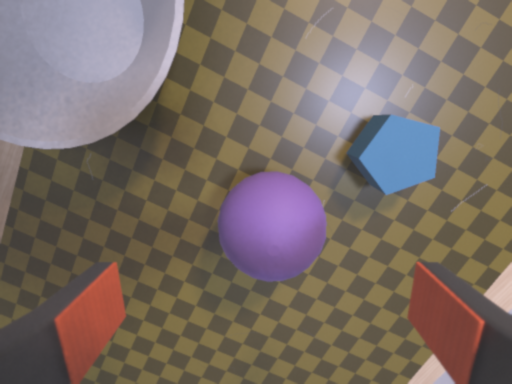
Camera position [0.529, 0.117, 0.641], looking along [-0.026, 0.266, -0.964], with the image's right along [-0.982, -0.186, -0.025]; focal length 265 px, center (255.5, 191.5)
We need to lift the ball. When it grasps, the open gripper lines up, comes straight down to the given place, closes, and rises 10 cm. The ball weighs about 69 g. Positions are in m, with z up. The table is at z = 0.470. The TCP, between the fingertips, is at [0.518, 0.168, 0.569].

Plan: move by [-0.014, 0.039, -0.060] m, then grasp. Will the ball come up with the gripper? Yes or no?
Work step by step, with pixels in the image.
Open fingertips: [196, 286] and [354, 287]
Their height above the table: 0.039 m
Way in: clear.
The fingers overlap it by 0.009 m from their tips.
They only catch its edge, so the first finger pushes it aside.
Answer: No

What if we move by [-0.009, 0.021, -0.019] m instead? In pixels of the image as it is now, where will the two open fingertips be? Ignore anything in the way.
[164, 308] and [388, 309]

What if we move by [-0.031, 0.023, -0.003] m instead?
[209, 354] and [470, 357]

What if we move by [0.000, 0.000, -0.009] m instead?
[135, 274] and [397, 274]

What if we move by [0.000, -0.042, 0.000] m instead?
[129, 160] and [465, 157]

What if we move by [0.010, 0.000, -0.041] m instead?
[144, 231] and [340, 230]

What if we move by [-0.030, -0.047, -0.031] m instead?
[247, 148] and [488, 145]
